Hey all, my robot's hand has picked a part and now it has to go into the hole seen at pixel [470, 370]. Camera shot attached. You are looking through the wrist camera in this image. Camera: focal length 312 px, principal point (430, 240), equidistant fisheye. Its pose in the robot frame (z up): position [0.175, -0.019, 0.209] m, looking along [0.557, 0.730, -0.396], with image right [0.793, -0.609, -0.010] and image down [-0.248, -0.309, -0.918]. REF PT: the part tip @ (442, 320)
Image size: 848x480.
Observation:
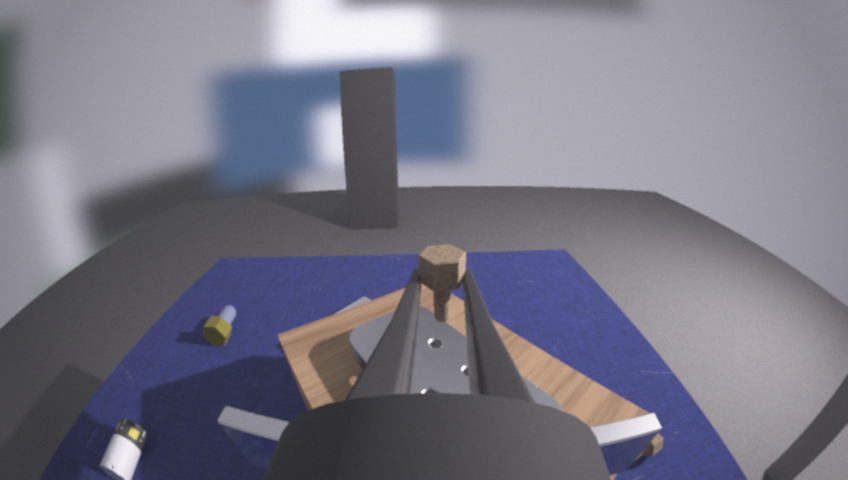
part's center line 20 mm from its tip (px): (442, 287)
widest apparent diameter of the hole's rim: 15 px
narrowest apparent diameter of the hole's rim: 10 px
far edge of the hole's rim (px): (470, 365)
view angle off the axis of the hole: 43°
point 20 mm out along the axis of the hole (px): (472, 345)
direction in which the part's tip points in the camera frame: [0.01, 0.92, 0.39]
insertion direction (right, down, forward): [0.01, 0.92, 0.40]
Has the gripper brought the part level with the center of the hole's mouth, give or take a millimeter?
no
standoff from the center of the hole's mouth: 38.7 mm
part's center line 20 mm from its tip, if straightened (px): (442, 287)
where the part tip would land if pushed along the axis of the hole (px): (441, 371)
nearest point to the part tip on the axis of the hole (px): (475, 319)
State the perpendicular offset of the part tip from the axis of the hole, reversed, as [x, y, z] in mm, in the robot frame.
[13.7, -10.0, 0.0]
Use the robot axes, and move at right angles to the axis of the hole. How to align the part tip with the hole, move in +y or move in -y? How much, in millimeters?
10.0 mm -y
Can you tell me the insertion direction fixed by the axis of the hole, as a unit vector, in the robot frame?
[0.00, 0.00, -1.00]
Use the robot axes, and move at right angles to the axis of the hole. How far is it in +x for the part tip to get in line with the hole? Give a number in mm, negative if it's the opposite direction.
+13.7
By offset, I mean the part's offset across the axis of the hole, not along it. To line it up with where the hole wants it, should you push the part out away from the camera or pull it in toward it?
Push out
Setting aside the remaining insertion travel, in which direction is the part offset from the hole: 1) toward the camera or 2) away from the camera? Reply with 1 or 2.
1
